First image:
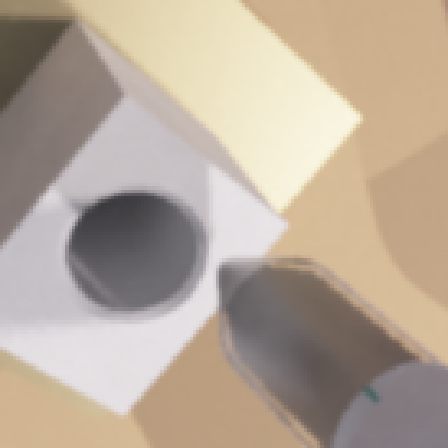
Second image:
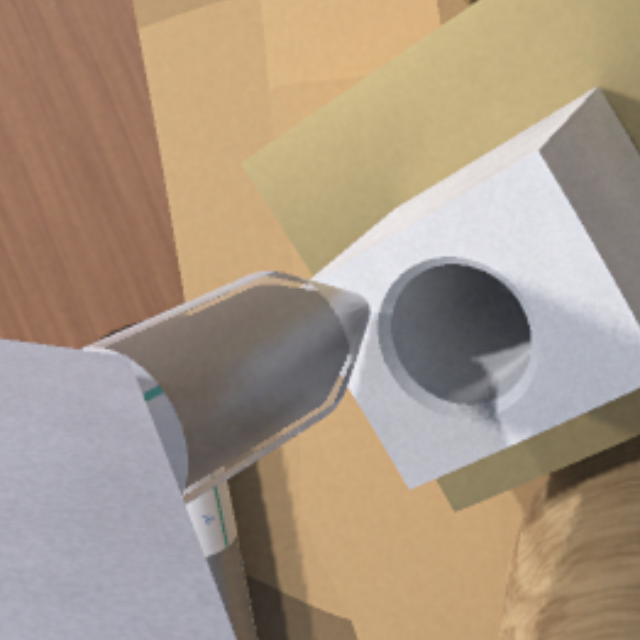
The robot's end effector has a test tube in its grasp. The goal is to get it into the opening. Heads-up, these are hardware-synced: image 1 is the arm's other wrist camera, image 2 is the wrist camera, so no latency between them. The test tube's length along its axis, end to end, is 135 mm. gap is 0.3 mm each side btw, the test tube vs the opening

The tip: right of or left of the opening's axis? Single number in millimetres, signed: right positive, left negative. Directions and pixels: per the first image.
15.9
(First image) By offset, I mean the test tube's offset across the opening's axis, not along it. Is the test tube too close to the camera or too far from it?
Too far
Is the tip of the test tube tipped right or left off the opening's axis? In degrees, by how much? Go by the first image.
9° left
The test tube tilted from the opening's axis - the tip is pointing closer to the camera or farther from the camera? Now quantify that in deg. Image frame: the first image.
4° closer
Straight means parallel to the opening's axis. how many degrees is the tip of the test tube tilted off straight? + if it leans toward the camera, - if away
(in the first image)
+4°
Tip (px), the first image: x=230, y=272
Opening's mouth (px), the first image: x=134, y=257
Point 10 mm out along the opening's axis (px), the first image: x=144, y=277
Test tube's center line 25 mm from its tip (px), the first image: x=285, y=323
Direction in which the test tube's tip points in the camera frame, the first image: [-0.53, -0.49, 0.69]
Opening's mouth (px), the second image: x=457, y=339
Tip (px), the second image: x=354, y=310
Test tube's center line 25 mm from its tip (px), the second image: x=278, y=350
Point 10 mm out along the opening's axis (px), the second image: x=441, y=359
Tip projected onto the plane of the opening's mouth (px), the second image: x=369, y=295
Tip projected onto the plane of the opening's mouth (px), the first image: x=220, y=256
